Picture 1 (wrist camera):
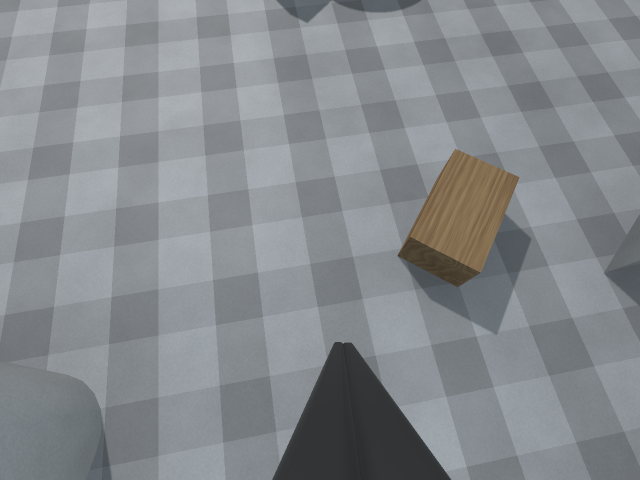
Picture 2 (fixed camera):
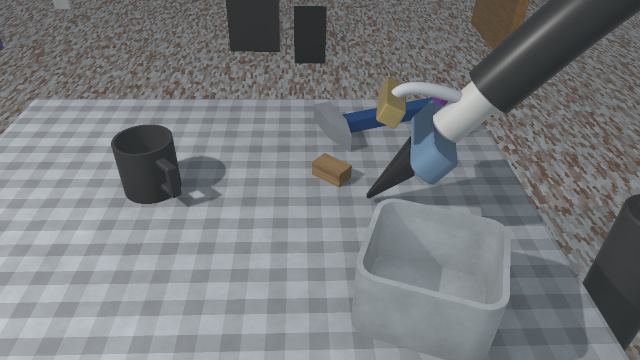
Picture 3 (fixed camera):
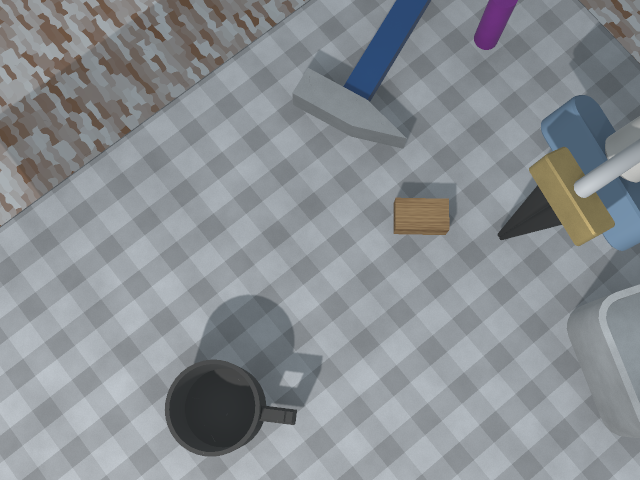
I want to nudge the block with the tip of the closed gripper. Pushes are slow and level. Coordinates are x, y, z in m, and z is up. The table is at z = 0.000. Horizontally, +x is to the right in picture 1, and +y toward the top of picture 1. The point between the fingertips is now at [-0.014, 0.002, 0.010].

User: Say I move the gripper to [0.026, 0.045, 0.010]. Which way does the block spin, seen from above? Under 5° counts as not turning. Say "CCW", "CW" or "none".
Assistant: none

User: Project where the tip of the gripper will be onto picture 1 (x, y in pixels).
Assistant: [434, 241]
